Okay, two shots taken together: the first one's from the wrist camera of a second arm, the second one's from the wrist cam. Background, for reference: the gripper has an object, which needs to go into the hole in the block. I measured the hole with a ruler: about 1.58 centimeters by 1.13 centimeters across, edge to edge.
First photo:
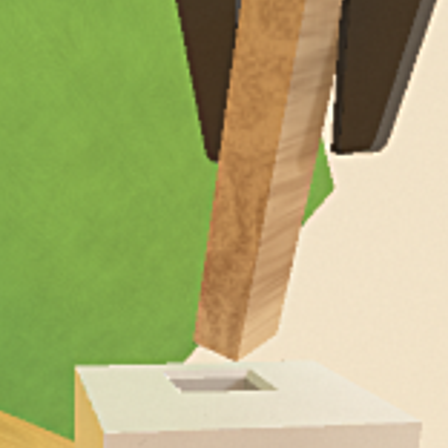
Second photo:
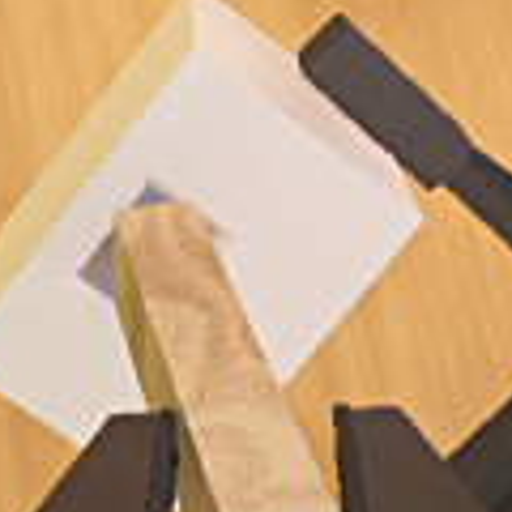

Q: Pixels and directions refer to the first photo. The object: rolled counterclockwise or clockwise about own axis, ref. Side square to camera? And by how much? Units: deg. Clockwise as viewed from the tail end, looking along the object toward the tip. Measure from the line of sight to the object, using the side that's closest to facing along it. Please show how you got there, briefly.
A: Across its tip, its midline runs from [216, 332] to [254, 348]
Square to the camera, that would run from [212, 336] to [257, 344]
So it's rolled about 27° clockwise
Final answer: clockwise, 27°

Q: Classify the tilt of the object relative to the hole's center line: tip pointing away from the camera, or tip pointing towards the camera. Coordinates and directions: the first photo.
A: away

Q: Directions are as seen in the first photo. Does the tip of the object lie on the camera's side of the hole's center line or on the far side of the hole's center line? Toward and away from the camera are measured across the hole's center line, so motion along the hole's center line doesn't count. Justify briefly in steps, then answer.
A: The first photo: tip at [235, 340], hole at [217, 379]
The second photo: tip at [152, 252], hole at [146, 259]
Let g be the gap along the axis, d the offset away from the first photo's camera, and s the offset to the right in the first photo
s ≈ 2.8 mm
In the first photo it looks 8.0 mm out along the axis: 0.96 g + 0.29 d = 8.0
In the second photo it looks -0.8 mm out along the axis: 0.36 g - 0.75 d - 0.56 s = -0.8
Solving: g = 7.5 mm, d = 2.6 mm
Final answer: far side

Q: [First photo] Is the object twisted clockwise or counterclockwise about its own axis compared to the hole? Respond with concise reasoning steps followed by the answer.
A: Across its tip, its midline runs from [216, 332] to [254, 348]
Matched to the hole, that would run from [228, 329] to [242, 352]
So it's rolled about 39° counterclockwise
Final answer: counterclockwise

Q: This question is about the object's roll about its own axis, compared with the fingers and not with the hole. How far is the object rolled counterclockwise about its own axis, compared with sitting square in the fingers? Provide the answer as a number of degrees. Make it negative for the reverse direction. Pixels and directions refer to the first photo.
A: -3
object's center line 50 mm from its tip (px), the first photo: [286, 62]
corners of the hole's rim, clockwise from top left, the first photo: [170, 372], [245, 370], [267, 387], [186, 390]
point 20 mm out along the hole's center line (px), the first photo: [224, 278]
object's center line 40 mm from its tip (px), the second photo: [238, 475]
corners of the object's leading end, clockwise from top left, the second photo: [116, 211], [186, 202], [187, 292], [119, 302]
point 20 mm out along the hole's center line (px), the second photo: [141, 323]
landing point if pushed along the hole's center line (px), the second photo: [153, 231]
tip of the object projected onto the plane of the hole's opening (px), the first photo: [232, 377]
